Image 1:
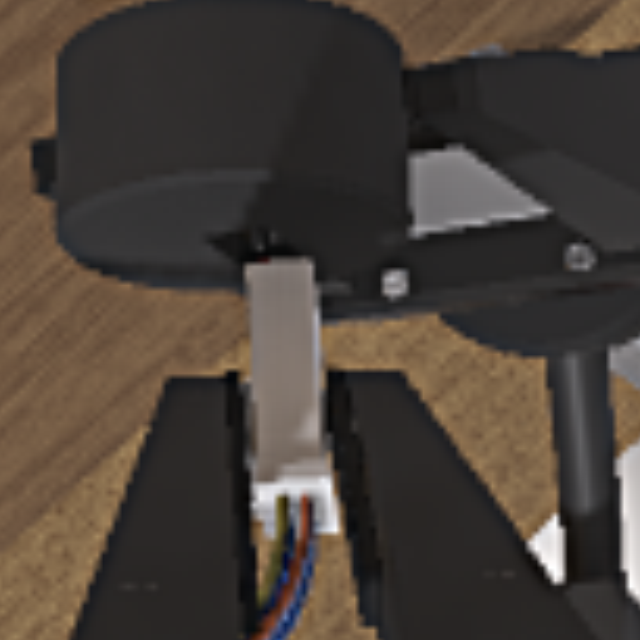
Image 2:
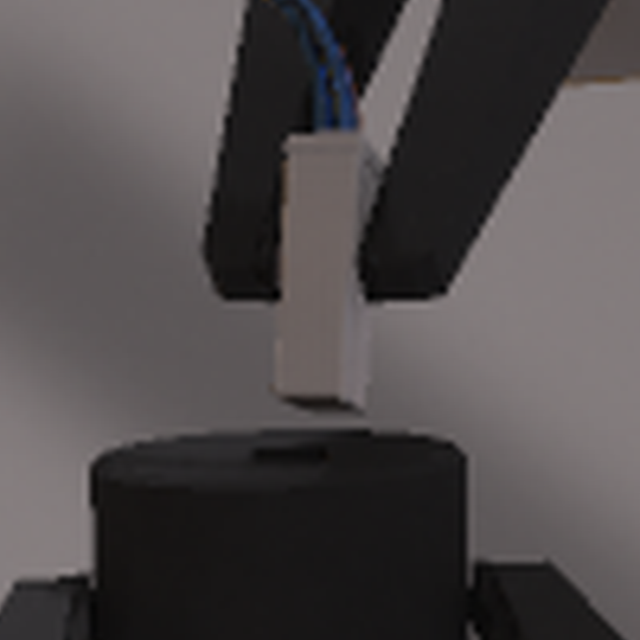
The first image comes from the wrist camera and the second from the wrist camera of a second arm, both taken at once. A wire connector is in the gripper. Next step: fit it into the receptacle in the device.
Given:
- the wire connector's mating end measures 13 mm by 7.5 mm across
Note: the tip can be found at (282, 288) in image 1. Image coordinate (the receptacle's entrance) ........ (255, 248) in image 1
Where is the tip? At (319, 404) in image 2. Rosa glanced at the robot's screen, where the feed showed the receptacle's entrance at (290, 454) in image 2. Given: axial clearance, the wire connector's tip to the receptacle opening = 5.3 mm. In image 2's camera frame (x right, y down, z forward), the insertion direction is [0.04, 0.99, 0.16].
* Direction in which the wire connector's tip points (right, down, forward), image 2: [-0.08, 1.00, -0.05]

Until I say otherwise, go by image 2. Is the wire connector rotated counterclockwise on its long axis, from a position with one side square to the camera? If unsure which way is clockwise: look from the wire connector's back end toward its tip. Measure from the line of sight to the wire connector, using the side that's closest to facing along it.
No
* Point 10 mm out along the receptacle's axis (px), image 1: (257, 330)

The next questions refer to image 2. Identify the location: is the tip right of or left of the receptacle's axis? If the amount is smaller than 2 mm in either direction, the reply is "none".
Right

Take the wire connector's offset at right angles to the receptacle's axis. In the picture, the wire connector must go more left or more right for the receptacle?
More left
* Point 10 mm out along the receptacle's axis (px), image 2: (288, 362)

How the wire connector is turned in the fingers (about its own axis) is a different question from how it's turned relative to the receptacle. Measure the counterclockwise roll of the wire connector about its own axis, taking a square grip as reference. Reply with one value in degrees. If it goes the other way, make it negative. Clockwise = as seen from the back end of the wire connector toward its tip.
6
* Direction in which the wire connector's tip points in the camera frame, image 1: [-0.02, -0.86, 0.51]
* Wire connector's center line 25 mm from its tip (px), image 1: (295, 485)
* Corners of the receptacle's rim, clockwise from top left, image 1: (200, 237), (266, 226), (308, 260), (245, 269)

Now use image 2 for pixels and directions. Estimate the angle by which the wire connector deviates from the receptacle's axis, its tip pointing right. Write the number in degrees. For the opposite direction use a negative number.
-6

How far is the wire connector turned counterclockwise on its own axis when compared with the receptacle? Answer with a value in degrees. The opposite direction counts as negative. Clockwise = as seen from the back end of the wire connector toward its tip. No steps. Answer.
-17

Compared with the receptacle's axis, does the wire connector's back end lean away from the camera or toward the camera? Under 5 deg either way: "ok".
Away
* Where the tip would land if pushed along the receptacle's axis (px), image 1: (281, 244)
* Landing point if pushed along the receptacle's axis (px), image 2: (320, 453)
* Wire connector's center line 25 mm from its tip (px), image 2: (336, 176)
